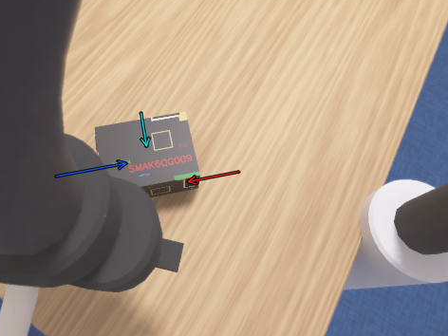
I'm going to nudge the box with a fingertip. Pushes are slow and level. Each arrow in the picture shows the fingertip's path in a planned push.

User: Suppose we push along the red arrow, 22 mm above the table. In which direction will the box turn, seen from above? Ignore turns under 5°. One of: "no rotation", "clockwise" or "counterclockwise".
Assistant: clockwise
